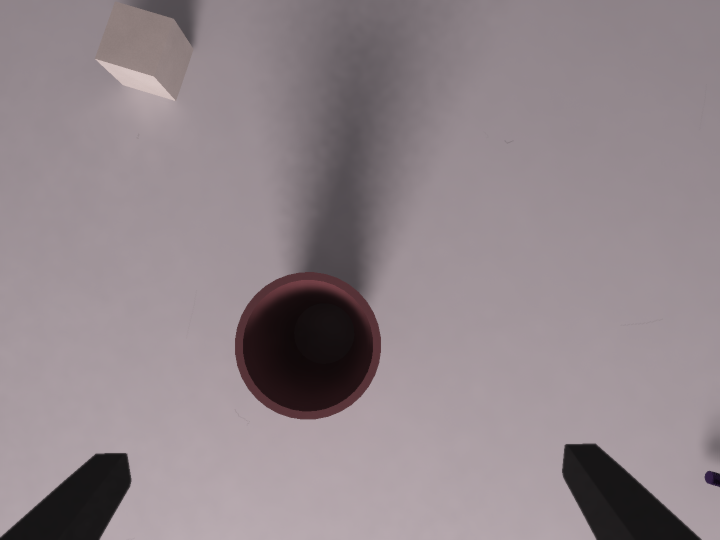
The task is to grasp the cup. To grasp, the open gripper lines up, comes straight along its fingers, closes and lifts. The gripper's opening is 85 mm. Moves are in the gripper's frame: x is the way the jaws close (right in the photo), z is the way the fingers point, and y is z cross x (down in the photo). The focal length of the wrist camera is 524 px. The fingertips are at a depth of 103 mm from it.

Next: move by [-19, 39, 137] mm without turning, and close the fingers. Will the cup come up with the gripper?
Yes

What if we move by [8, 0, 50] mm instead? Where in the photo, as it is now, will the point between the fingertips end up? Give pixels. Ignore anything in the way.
[376, 352]

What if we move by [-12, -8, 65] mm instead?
[312, 310]
